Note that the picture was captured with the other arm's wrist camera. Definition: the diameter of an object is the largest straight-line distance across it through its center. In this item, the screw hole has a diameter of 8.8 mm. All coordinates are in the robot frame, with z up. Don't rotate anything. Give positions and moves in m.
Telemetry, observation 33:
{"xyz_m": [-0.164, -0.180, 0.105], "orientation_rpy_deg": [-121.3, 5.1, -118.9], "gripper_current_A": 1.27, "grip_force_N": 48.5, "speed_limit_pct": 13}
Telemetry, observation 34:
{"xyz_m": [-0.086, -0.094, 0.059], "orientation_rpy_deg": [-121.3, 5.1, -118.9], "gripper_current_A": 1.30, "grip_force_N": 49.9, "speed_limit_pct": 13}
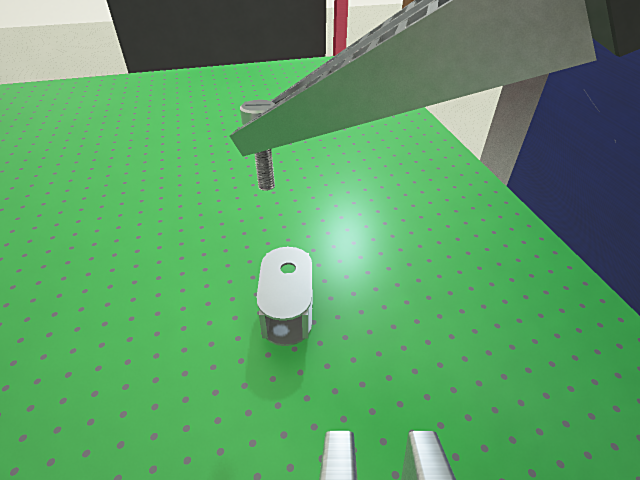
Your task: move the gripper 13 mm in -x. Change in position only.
[-0.013, 0.000, 0.000]

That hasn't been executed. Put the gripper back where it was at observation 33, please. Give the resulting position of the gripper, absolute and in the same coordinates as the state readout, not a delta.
[-0.164, -0.180, 0.105]

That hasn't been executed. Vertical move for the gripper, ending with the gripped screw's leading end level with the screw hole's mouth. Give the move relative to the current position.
[0.000, 0.000, -0.052]
